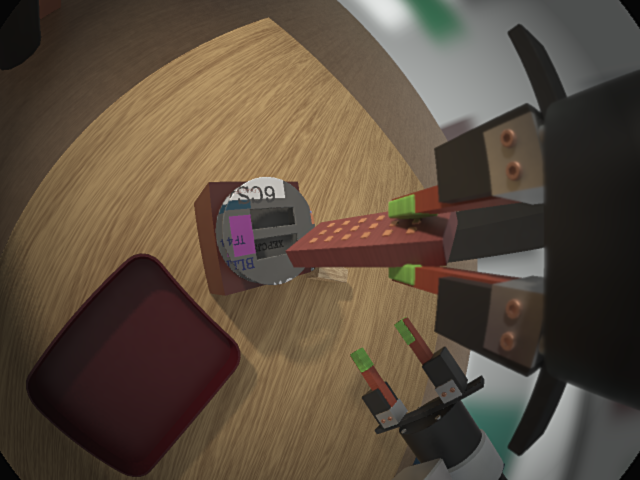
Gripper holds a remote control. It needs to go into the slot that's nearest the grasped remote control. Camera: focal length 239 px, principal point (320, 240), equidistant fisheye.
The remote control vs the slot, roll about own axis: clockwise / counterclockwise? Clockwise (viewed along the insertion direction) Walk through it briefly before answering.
Across its tip, its midline runs from (304, 235) to (311, 250)
Matched to the slot, that would run from (306, 234) to (308, 252)
So it's rolled about 23° counterclockwise
=> Counterclockwise
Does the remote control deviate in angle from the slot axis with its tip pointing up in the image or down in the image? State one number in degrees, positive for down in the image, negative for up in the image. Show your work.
Tip at (307, 243)
50 mm back along its center line: (372, 237)
If it were straight, that would be at (368, 237)
The difference has a component of 0.2 px up in the image
At about 1.89 px/mm, that's 0.2 / 1.89 = 0.1 mm
Its tail end leans asin(0.1 / 50) = 0° that way
=> 0
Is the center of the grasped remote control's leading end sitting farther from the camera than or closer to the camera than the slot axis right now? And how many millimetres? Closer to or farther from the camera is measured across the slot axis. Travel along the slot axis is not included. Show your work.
Tip at (307, 243), slot at (278, 245)
Gap along the axis ≈ 40.5 mm
Pushed straight in, it lands at (275, 246)
Its miss has a component of 2.7 px closer to the camera
Scale that way ≈ 1.04 px/mm
Offset = 2.7 / 1.04 = 2.6 mm
=> 2.6 mm closer
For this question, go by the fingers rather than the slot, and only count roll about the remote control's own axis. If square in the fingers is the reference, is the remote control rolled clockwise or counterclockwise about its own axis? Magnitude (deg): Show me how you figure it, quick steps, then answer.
Across its tip, its midline runs from (304, 235) to (311, 250)
Square in the fingers, that would run from (307, 234) to (308, 252)
So it's rolled about 30° counterclockwise
=> 30° counterclockwise
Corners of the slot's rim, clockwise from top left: (254, 240), (297, 233), (300, 250), (257, 259)
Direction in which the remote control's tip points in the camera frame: [-0.73, 0.07, 0.68]
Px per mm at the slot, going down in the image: 1.2
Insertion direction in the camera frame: [-0.67, 0.07, 0.74]
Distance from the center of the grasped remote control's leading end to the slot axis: 2.6 mm
